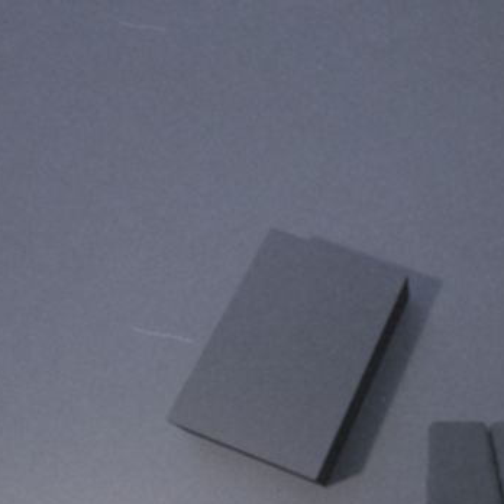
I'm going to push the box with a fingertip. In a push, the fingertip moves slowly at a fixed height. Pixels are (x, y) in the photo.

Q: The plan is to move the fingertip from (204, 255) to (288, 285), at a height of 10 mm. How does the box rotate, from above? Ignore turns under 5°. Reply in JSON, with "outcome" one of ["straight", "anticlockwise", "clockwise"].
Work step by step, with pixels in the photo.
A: In the photo, it goes mostly right.
The center of mass is at (297, 353).
The push's line passes above the center of mass.
Pushing right, above the center of mass, turns it clockwise.
Answer: {"outcome": "clockwise"}
